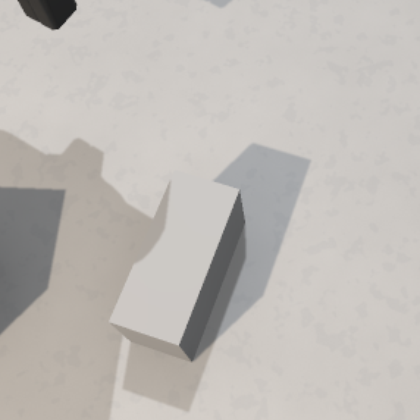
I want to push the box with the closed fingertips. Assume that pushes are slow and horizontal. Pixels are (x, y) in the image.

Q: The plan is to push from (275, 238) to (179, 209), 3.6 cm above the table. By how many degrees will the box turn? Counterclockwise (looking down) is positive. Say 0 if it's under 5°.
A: 43
